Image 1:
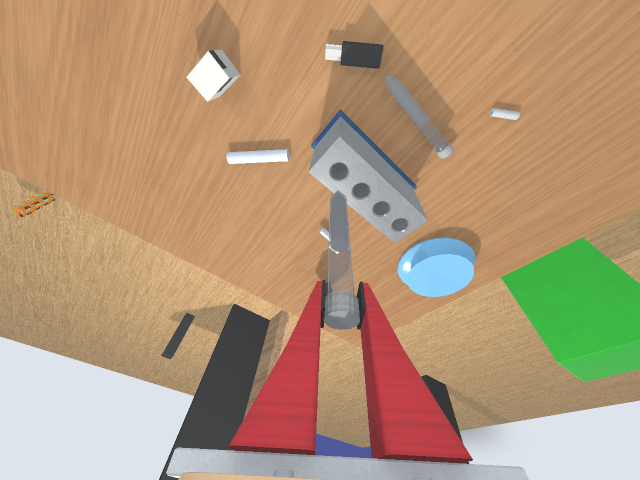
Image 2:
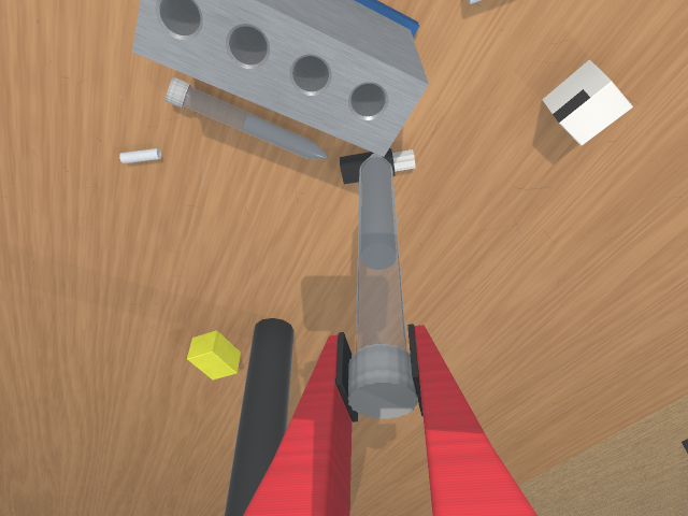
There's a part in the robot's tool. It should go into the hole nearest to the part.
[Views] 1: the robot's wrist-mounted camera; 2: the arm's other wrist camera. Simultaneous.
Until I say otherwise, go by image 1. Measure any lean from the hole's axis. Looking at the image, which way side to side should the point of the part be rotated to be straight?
Right
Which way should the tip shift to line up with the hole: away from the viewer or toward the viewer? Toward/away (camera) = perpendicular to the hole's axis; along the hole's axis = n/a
Away
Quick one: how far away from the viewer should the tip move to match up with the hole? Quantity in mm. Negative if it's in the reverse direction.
+2
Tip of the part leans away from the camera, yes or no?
No
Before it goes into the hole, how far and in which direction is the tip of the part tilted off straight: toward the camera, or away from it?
3° toward the camera
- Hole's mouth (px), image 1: (339, 172)
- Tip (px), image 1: (337, 192)
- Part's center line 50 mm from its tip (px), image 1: (339, 233)
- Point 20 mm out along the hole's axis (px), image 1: (338, 181)
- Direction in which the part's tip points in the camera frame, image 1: [0.04, -0.67, 0.75]
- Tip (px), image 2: (375, 156)
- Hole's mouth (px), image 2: (368, 101)
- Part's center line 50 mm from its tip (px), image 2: (377, 234)
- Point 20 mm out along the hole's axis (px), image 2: (370, 122)
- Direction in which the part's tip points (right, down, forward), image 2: [0.04, -0.67, 0.75]
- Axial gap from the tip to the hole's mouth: 44 mm
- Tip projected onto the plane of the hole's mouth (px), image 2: (369, 106)
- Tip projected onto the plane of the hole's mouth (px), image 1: (338, 169)
